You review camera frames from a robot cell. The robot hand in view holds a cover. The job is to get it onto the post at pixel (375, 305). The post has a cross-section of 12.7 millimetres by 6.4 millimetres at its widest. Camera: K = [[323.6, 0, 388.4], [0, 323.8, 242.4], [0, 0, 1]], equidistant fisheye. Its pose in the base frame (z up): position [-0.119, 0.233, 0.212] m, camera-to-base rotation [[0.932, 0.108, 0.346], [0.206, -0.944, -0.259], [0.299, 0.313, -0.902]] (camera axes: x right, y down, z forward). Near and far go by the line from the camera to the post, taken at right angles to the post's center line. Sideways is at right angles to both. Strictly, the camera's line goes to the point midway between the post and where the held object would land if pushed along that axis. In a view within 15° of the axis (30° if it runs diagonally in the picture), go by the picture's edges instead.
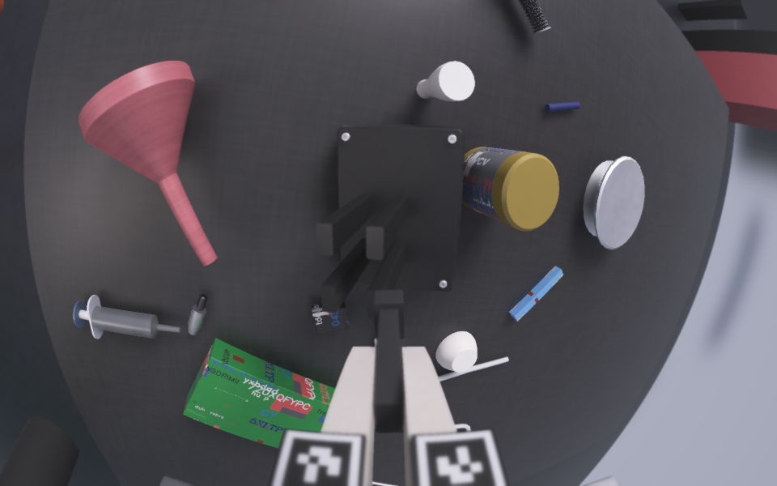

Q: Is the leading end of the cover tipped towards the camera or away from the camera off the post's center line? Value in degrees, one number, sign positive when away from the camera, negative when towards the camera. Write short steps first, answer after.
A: Leading end at [389, 307]
30 mm back along its center line: [389, 368]
If it were straight, that would be at [370, 356]
The difference has a component of 5.1 px away from the camera
At about 2.45 px/mm, that's 5.1 / 2.45 = 2.1 mm
Its tail end leans asin(2.1 / 30) = 4° that way, so its leading end points towards the camera
=> -4
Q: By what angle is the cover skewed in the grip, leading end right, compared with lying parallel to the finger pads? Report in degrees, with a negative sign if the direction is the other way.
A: 0
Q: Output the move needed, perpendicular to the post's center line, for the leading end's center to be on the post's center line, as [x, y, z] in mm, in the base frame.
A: [-5.2, -3.5, -3.1]
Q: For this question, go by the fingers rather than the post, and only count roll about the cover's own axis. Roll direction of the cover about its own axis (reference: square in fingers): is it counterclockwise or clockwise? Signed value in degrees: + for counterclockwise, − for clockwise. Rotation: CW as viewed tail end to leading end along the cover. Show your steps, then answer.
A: Across its leading end, its midline runs from [375, 308] to [403, 307]
Square in the fingers, that would run from [375, 307] to [403, 307]
So it's rolled about 2° counterclockwise
=> 2
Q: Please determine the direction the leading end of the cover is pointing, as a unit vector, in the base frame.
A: [0.26, 0.20, -0.95]
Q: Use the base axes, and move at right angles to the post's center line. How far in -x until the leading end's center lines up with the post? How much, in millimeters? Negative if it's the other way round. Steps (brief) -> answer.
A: Move right ≈ -5.4 mm, along [0.88, -0.16, 0.45]
Move away from the camera ≈ 4.4 mm, along [-0.10, -0.98, -0.16]
x: -5.4 × 0.88 + 4.4 × -0.1 = -5.2 mm
=> 5.2
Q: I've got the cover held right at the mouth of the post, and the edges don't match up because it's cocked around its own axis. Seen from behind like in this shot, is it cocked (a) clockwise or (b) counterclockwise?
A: b
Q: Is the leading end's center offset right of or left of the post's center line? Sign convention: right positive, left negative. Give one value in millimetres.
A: 5.4
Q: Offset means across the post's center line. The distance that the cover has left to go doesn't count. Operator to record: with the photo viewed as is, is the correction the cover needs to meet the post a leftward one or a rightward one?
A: Leftward
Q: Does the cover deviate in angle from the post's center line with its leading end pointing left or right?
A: Left
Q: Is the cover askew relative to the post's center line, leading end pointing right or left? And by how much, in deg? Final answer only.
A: Left, 13°
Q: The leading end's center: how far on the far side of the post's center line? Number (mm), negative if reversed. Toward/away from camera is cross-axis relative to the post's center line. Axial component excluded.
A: -4.4
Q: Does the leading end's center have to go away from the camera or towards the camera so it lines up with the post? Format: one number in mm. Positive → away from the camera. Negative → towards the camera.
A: 4.4
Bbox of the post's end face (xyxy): [366, 290, 383, 319]
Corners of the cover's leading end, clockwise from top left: [373, 290], [402, 289], [403, 323], [376, 324]
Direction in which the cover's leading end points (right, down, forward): [0.00, -0.45, 0.89]
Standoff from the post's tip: 4.8 mm
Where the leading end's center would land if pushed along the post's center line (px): [391, 301]
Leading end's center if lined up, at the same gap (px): [372, 311]
